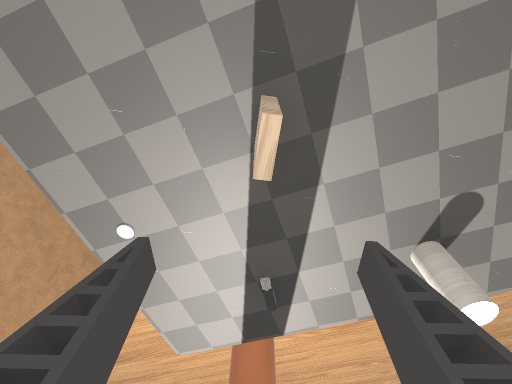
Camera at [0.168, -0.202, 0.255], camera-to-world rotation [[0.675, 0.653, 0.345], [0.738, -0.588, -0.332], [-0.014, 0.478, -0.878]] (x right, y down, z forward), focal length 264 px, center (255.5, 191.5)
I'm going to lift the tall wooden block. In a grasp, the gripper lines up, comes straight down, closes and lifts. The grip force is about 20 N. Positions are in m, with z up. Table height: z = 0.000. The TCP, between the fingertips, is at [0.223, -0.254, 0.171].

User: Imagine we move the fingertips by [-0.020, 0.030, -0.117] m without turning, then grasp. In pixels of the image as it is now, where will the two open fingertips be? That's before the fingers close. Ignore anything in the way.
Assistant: [211, 111] and [328, 112]

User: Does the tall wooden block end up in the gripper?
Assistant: Yes.

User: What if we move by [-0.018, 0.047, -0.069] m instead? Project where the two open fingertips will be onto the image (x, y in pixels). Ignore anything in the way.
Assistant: [221, 110] and [376, 112]

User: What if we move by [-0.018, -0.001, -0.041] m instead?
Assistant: [152, 183] and [316, 186]

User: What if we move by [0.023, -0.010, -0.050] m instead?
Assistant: [201, 229] and [341, 231]

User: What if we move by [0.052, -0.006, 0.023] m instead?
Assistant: [225, 370] and [435, 375]

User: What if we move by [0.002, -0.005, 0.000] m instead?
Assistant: [149, 262] and [352, 266]

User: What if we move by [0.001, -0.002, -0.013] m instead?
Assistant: [162, 237] and [349, 241]

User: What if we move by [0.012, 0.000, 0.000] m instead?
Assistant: [175, 269] and [376, 273]
